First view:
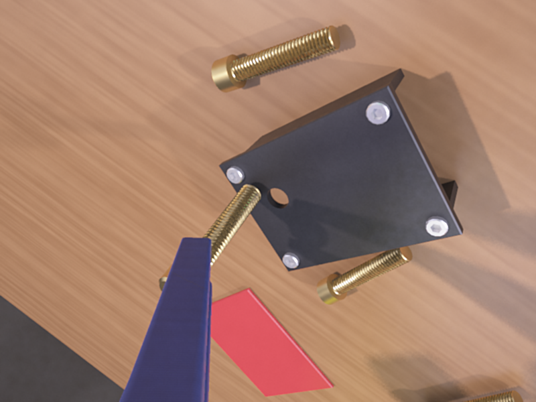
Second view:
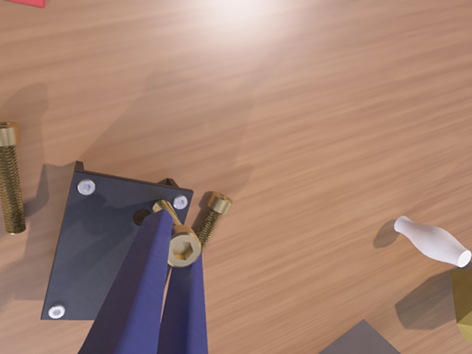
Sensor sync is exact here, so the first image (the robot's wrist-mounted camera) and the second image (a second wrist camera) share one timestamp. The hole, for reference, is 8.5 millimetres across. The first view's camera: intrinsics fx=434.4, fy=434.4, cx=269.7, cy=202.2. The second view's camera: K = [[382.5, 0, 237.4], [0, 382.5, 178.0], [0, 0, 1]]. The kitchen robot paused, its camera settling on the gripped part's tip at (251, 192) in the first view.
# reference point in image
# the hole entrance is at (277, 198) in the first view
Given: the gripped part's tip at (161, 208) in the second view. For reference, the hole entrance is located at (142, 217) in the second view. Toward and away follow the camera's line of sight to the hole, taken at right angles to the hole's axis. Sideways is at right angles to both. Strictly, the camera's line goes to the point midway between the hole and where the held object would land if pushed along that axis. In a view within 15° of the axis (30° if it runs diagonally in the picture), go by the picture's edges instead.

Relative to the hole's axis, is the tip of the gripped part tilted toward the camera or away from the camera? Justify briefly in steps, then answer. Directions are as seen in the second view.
If it were straight, the gripped part would be seen about 26° from end-on
It's seen about 19° from end-on
Its back end leans 26 - 19 = 7° toward the camera, so its tip points away from the camera
Answer: away

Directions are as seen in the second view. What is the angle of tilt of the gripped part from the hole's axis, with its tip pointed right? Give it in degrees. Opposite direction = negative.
2

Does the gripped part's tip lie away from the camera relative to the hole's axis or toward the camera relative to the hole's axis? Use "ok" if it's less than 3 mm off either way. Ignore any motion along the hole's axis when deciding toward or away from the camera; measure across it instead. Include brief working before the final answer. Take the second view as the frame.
The second view: tip at (161, 208), hole at (142, 217)
The first view: tip at (251, 192), hole at (277, 198)
Let g be the gap along the axis, d the offset away from the second view's camera, and s the offset to the right in the second view
s ≈ 9.1 mm
In the second view it looks -0.3 mm out along the axis: 0.44 g + 0.89 d - 0.05 s = -0.3
In the first view it looks 4.1 mm out along the axis: 0.66 g - 0.73 d + 0.18 s = 4.1
Solving: g = 2.5 mm, d = -1.1 mm
Answer: ok

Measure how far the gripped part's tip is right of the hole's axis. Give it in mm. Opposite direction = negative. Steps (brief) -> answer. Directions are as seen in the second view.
Tip at (161, 208), hole at (142, 217)
Gap along the axis ≈ 2.6 mm
Pushed straight in, it lands at (160, 206)
Its miss has a component of 21.2 px right
Scale that way ≈ 2.33 px/mm
Offset = 21.2 / 2.33 = 9.1 mm
Answer: 9.1
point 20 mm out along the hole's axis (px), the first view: (251, 230)
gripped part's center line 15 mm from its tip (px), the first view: (231, 219)
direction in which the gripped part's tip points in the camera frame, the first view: [0.44, -0.63, 0.65]
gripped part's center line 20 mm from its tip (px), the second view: (169, 223)
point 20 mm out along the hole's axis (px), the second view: (151, 238)
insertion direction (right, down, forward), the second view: [-0.39, -0.32, 0.86]
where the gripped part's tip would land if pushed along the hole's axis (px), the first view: (255, 189)
